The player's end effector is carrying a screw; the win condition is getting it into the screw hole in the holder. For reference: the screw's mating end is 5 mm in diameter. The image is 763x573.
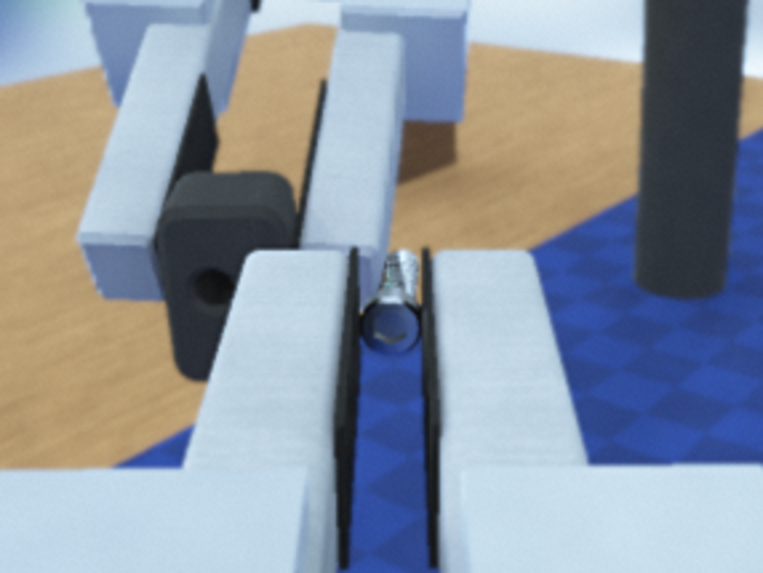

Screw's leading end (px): [401, 265]
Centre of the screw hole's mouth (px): [212, 290]
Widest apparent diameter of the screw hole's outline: 41 px
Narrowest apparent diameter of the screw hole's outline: 35 px
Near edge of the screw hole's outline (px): [215, 273]
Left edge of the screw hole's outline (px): [192, 287]
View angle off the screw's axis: 19 degrees
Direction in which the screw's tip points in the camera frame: [0.03, -0.38, 0.92]
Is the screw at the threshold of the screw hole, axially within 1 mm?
No
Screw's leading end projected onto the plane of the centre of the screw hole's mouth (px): [401, 239]
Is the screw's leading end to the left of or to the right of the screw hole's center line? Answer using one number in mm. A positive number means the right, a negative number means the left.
26.0
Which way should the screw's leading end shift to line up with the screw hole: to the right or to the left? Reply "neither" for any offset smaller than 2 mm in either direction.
Left
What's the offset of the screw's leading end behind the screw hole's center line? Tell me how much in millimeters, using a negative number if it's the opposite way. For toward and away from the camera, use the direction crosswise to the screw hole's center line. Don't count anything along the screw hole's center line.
-14.1
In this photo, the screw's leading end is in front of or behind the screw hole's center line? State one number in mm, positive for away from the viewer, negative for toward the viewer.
-14.1
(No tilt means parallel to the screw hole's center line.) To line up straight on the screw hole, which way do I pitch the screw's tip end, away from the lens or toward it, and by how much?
Toward the lens, 5°
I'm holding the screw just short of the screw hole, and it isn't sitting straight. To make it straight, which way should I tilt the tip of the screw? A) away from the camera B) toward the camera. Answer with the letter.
B
